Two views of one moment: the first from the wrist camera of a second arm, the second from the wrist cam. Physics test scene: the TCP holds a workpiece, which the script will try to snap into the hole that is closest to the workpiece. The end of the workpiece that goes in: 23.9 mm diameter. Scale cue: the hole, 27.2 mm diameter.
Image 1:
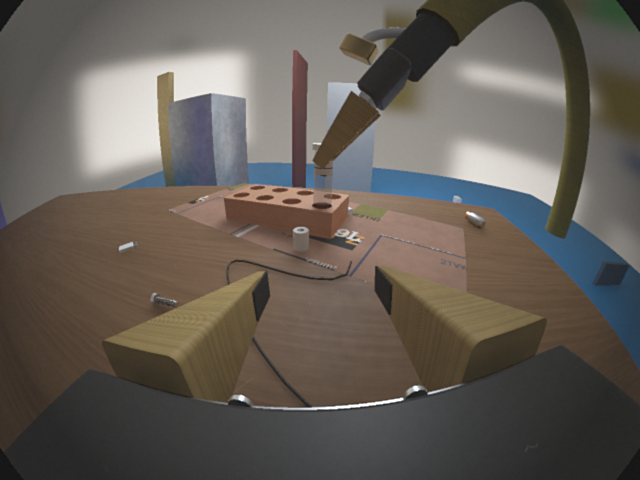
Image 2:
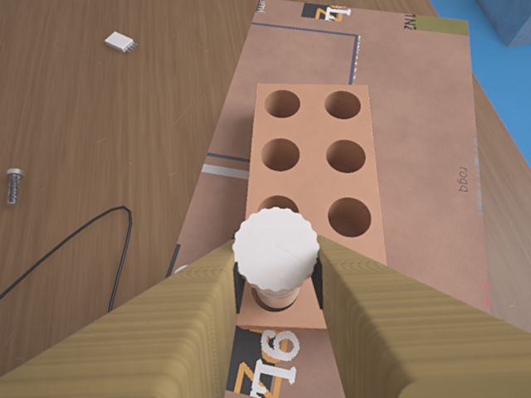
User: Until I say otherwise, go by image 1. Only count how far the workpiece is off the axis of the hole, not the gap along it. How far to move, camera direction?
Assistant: 1.6 mm toward the camera.
